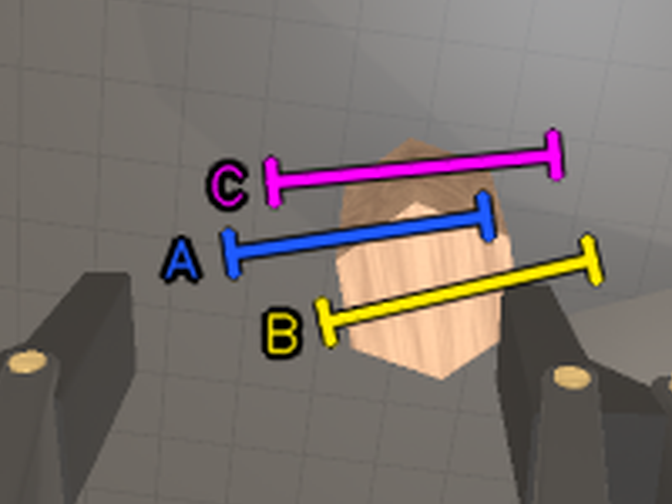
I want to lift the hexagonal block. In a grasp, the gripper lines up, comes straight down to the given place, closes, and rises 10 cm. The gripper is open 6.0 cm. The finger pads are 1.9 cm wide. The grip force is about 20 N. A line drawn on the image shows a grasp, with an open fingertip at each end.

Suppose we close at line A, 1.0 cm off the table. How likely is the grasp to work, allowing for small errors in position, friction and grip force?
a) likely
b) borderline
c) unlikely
c
